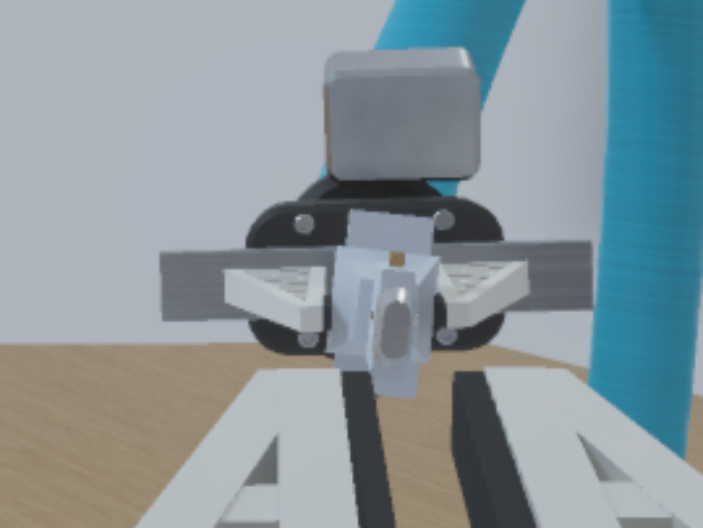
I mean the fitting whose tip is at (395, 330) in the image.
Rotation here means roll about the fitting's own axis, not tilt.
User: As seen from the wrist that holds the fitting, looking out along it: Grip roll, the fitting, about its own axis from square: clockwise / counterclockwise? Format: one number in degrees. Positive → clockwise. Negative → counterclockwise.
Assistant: -8
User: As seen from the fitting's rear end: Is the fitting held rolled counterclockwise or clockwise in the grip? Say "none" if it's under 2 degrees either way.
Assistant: Counterclockwise
